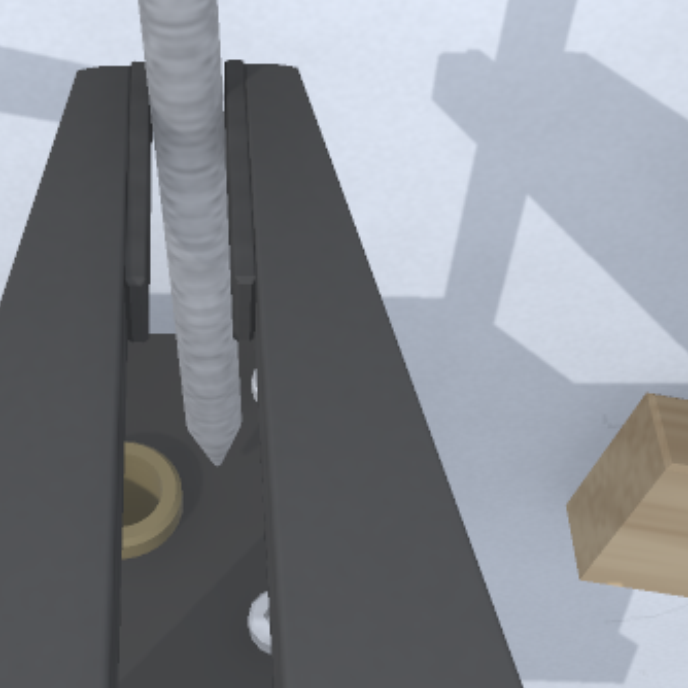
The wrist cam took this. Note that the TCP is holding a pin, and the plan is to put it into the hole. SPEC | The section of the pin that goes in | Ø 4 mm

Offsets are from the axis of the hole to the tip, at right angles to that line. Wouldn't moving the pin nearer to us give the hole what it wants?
Yes
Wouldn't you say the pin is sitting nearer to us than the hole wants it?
No
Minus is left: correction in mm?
-7 mm
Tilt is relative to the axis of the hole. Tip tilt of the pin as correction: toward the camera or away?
As correction, the tip should be tilted 5° toward the camera.
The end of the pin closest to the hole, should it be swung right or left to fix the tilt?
It should be swung left.
